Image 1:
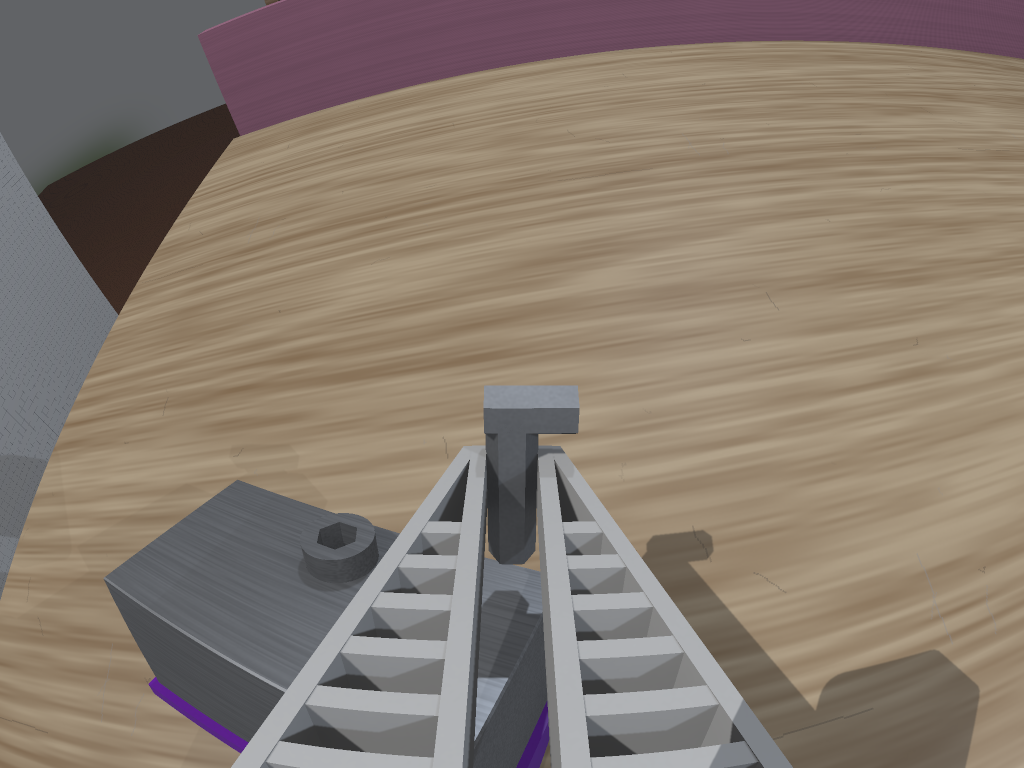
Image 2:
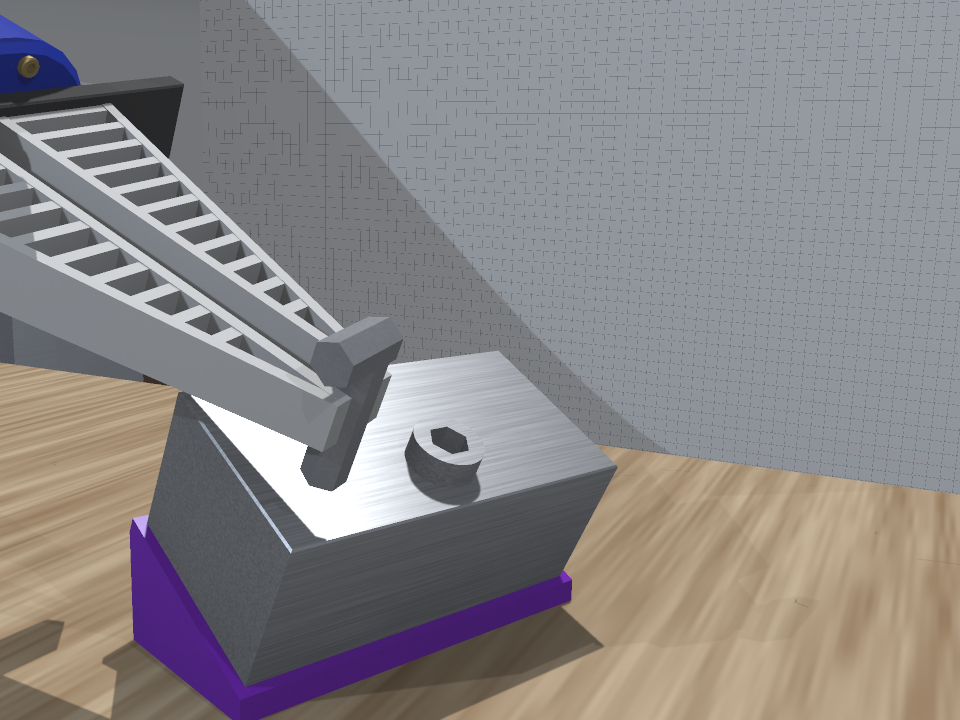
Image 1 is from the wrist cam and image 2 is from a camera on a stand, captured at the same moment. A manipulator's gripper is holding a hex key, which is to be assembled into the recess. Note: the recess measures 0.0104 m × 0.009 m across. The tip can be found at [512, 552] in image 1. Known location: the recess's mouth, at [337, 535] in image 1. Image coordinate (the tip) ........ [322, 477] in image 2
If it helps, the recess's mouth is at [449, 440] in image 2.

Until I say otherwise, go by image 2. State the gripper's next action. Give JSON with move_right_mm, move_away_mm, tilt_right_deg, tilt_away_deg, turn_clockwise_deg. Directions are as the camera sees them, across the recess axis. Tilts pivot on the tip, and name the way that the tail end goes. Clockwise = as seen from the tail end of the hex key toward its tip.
{"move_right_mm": 22.8, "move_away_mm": 33.9, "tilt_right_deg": 0, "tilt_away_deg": 0, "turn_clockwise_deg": 21}
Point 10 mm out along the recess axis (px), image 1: [330, 499]
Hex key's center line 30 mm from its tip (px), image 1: [512, 424]
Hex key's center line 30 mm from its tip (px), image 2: [363, 357]
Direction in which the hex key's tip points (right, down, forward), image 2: [-0.33, 0.81, 0.49]
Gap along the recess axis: 3.6 mm
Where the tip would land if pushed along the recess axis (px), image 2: [317, 490]
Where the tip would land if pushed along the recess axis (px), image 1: [512, 565]

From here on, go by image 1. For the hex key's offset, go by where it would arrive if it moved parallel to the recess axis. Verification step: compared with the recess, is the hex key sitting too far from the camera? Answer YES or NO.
NO

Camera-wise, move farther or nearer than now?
Farther
